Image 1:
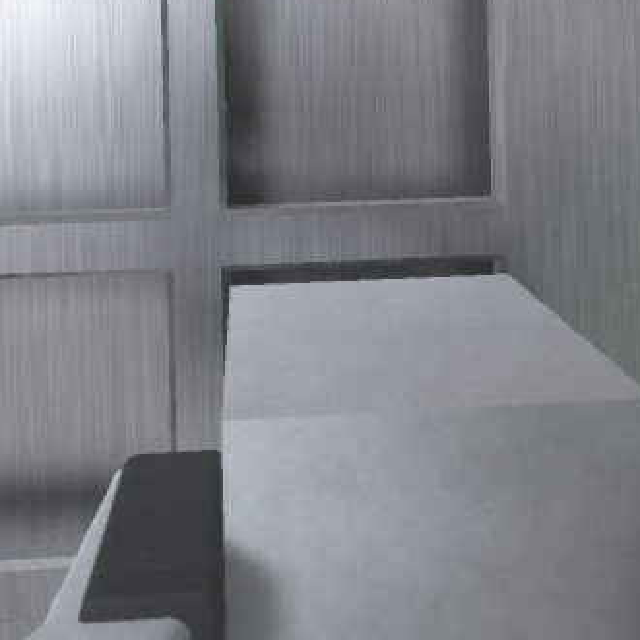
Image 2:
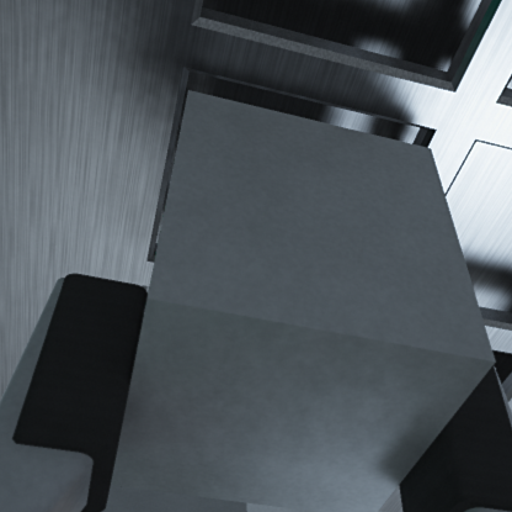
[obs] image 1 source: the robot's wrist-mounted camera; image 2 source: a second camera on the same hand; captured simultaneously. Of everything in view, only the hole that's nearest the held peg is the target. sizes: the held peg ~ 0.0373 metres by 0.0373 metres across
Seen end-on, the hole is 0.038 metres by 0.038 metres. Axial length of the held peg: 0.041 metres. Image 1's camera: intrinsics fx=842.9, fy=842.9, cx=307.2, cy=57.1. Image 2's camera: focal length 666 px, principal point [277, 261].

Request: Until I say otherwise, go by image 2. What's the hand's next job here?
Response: It's lined up and straight, so slide it straight in.
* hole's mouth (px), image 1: [369, 404]
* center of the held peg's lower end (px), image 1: [374, 419]
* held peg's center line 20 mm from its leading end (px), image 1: [401, 499]
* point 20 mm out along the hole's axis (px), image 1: [394, 475]
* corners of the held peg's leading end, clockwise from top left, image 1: [230, 286], [508, 274], [513, 550], [236, 568]
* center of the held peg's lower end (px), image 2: [280, 215]
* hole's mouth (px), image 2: [279, 200]
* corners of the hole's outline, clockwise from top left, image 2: [188, 74], [428, 133], [348, 296], [152, 258]
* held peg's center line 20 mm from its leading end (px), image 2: [280, 304]
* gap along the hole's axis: 4.4 mm
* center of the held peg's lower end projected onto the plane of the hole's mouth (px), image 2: [280, 199]
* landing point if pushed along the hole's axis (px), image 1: [369, 406]
